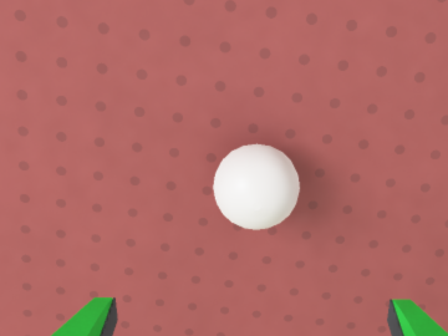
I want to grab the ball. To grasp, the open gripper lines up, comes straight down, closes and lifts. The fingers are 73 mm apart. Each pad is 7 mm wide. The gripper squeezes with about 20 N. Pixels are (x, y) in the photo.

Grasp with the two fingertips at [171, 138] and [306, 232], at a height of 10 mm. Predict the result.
It's held firmly, and lifts cleanly.
